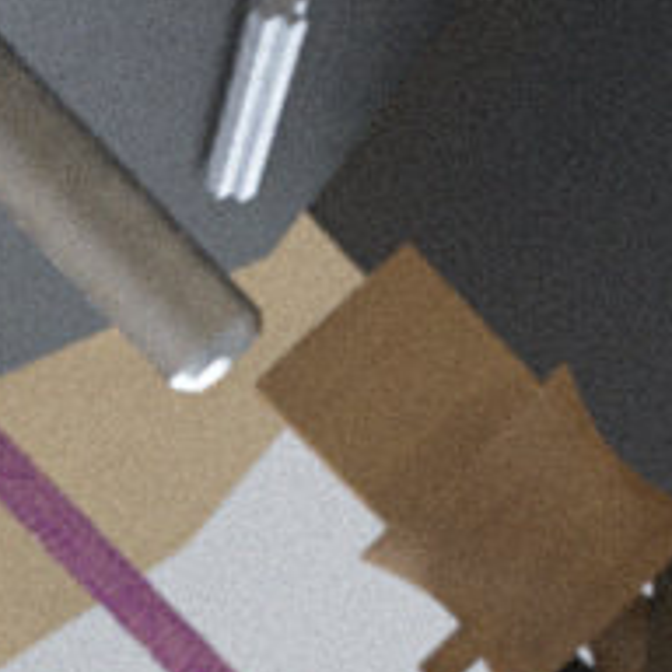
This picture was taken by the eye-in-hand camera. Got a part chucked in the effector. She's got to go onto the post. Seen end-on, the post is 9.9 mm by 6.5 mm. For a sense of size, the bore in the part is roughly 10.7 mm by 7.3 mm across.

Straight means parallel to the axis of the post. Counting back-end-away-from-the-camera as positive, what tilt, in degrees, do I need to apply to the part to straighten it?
-6.5 degrees

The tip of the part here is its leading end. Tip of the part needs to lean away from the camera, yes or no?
Yes

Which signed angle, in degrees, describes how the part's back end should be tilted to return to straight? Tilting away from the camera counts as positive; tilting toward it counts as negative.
-6.5°

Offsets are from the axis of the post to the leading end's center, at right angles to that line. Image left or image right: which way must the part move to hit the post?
Image left

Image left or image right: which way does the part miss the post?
Image right

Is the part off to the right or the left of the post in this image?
The right

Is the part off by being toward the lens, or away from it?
Away from the lens, 7.2 mm.

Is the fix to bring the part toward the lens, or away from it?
Toward the lens, 7.2 mm.

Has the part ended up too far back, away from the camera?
Yes
